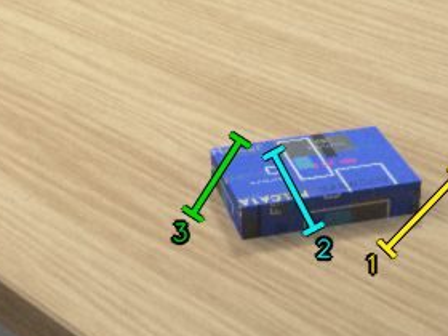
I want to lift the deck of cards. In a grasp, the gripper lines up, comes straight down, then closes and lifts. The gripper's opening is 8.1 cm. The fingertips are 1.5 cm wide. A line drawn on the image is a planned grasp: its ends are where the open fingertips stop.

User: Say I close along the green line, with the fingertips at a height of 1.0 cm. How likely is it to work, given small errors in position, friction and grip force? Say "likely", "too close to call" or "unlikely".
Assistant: unlikely
